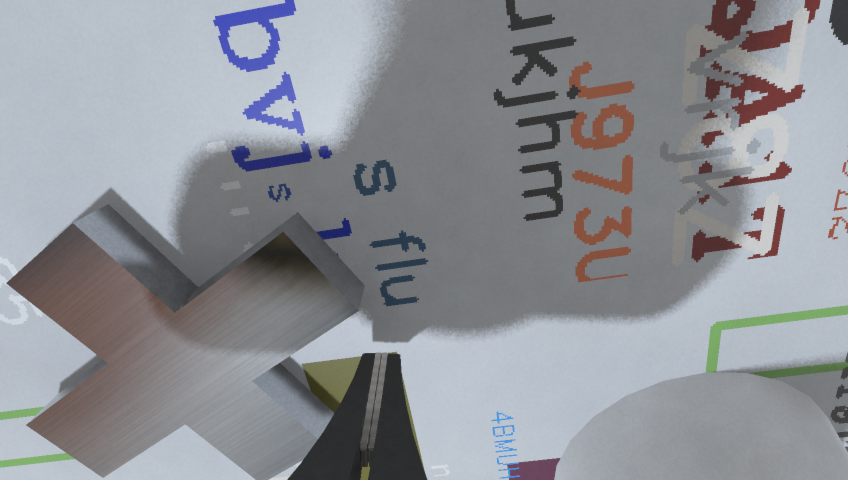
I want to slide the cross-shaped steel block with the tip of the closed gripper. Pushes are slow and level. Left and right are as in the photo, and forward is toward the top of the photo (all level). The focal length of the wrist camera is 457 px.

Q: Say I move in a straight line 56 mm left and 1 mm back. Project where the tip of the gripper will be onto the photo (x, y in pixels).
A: (161, 360)

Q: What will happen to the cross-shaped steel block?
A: It slides along with almost no turn.

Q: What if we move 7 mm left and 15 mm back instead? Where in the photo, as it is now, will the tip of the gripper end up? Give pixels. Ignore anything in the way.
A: (356, 406)
